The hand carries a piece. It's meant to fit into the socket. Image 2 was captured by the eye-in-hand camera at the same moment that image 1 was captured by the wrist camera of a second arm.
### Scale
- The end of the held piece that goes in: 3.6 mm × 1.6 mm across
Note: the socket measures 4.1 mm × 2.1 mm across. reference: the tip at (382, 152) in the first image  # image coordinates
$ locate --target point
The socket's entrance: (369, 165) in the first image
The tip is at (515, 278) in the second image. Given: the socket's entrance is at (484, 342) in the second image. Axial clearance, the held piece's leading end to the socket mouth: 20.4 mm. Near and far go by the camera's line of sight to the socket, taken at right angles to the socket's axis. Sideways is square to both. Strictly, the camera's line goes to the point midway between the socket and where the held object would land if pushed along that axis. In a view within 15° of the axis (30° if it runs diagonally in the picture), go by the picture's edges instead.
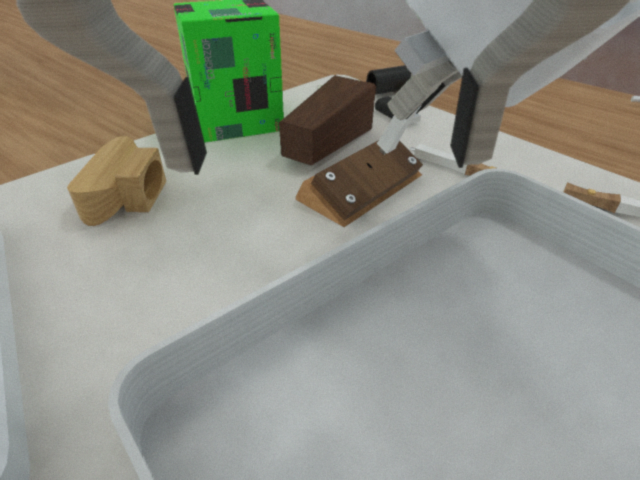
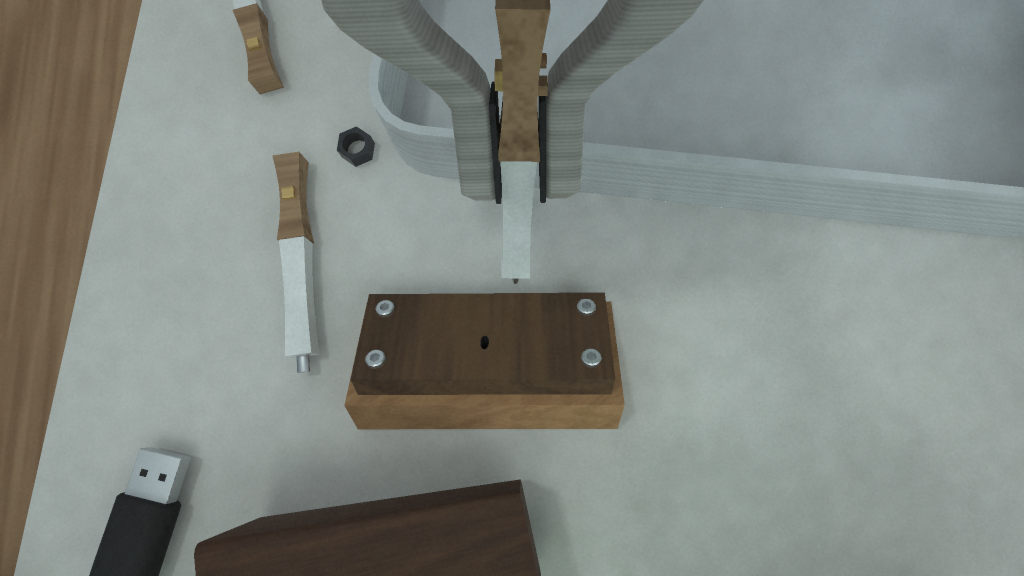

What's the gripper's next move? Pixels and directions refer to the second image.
Swing the piece's tail end 2 deg away from the viewer, pivoting on its tip. Shift the piece 8.6 mm to the left and 3.7 mm toward the viewer. Then push it straight in.
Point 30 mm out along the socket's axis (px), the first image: (395, 127)
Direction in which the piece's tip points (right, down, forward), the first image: [-0.28, 0.50, 0.82]
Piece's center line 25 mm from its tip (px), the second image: (517, 200)
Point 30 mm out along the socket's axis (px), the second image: (475, 265)
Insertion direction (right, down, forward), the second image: [0.02, 0.63, 0.78]
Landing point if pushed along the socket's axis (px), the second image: (516, 328)
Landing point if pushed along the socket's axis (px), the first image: (365, 177)
